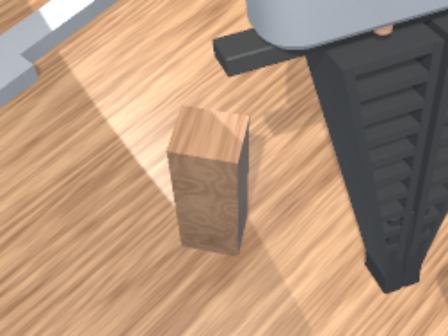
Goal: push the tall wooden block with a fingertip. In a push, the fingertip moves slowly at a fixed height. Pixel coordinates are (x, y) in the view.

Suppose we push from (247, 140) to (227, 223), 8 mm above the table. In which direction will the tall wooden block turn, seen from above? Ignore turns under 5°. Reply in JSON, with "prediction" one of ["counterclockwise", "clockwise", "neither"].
{"prediction": "clockwise"}
